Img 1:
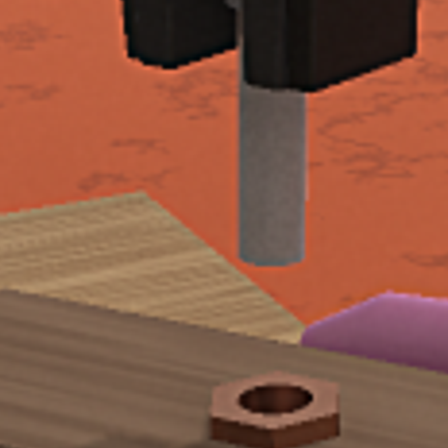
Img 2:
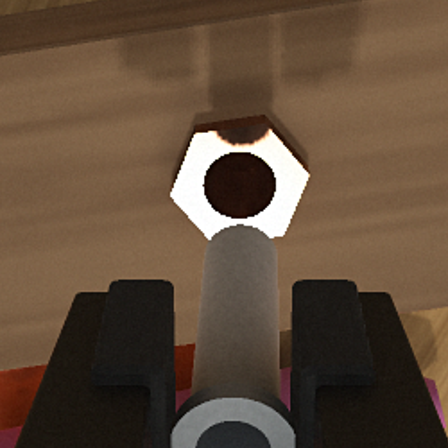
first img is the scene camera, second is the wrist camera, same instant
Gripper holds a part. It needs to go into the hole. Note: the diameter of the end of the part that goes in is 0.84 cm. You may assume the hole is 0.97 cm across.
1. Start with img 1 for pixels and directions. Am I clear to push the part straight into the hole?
Not yet. Tilt the part's rear end 3 degrees to the left, pivoting on its tip. Then slide it straight in.
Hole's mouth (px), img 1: [275, 399]
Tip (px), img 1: [271, 255]
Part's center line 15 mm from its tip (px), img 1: [272, 136]
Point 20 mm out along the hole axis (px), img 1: [269, 250]
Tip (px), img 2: [240, 256]
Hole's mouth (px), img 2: [239, 185]
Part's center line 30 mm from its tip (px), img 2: [234, 429]
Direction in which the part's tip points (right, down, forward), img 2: [0.03, -0.29, 0.96]
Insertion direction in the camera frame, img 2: [0.00, -0.25, 0.97]
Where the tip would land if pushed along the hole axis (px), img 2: [239, 188]
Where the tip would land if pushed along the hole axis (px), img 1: [276, 398]
